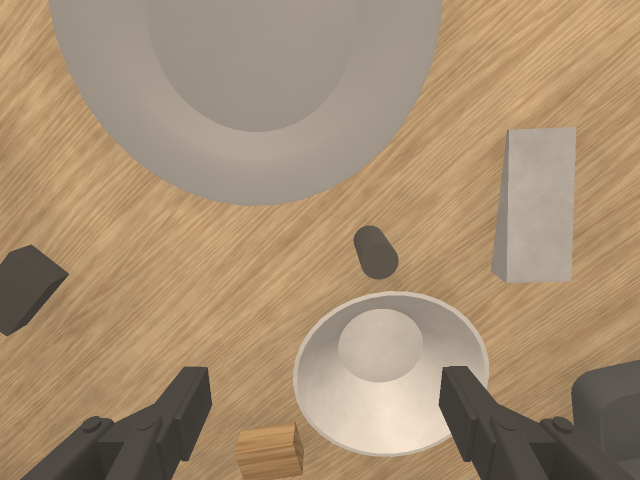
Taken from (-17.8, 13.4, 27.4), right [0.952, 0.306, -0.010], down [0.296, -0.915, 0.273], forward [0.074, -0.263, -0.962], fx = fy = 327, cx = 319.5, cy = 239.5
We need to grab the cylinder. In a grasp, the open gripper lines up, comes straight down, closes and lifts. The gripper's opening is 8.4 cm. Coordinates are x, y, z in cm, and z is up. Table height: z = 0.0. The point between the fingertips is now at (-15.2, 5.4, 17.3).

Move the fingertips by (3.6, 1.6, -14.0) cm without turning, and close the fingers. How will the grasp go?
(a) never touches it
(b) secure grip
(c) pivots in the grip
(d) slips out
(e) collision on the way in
b

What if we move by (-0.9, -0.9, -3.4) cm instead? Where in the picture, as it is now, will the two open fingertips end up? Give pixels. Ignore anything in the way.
(211, 345) and (389, 345)

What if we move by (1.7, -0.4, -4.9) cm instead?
(272, 335) and (434, 334)
